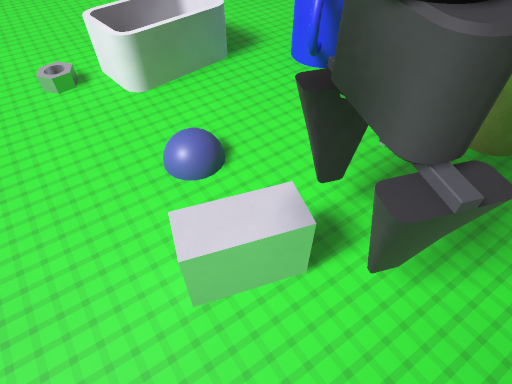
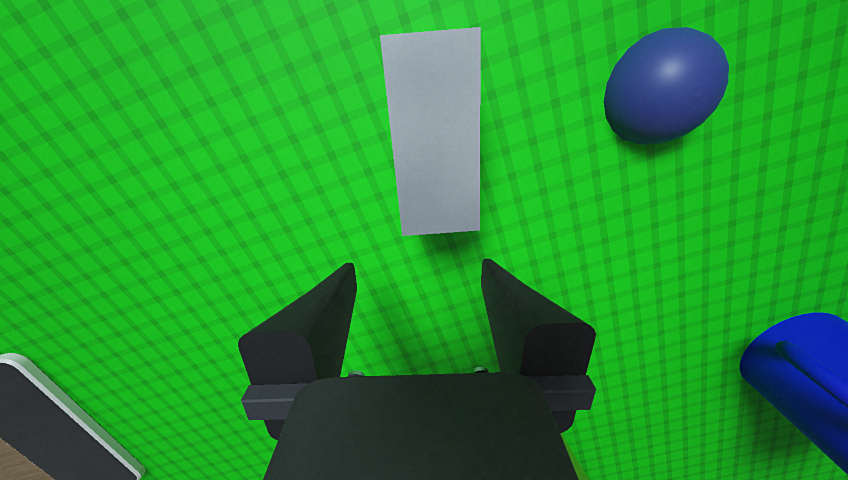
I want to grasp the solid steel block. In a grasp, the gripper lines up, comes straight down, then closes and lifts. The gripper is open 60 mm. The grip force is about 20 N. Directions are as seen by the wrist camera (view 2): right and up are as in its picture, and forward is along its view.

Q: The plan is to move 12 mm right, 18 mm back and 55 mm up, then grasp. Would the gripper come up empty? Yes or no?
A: No
